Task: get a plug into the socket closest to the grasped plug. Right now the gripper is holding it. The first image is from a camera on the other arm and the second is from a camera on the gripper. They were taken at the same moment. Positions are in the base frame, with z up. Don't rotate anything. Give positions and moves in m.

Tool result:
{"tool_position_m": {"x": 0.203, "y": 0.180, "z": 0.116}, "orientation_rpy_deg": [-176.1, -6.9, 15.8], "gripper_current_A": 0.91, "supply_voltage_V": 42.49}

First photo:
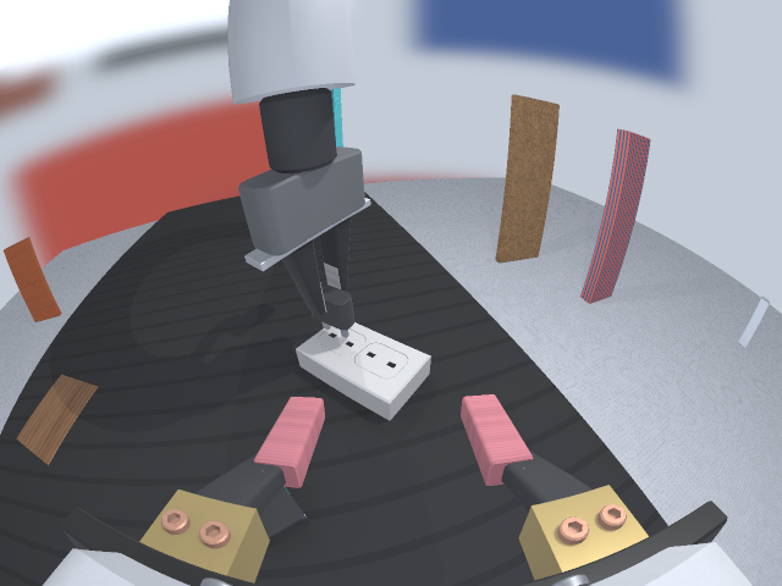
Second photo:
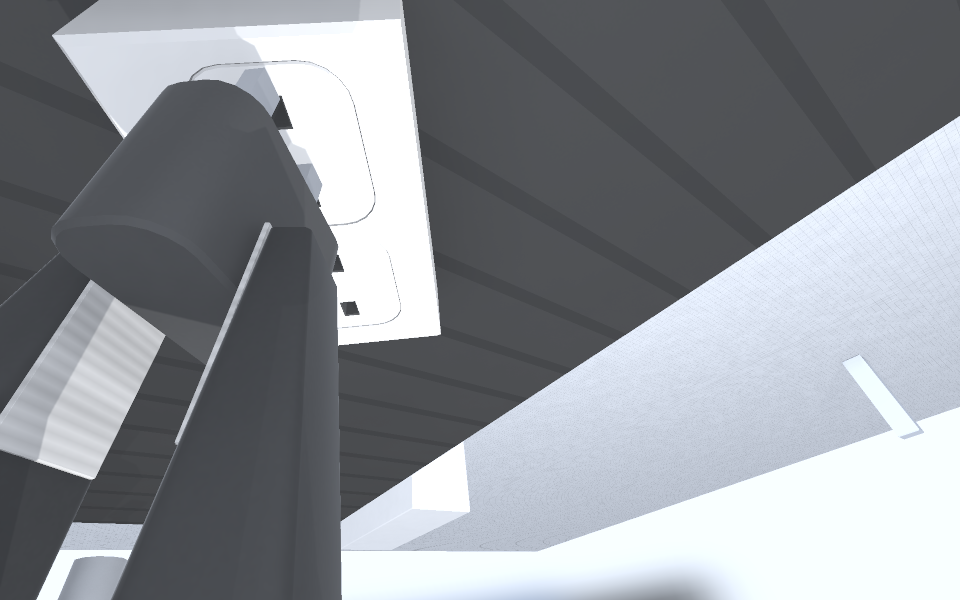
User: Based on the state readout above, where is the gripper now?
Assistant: {"x": 0.203, "y": 0.180, "z": 0.116}
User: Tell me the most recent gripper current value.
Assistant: 0.91 A
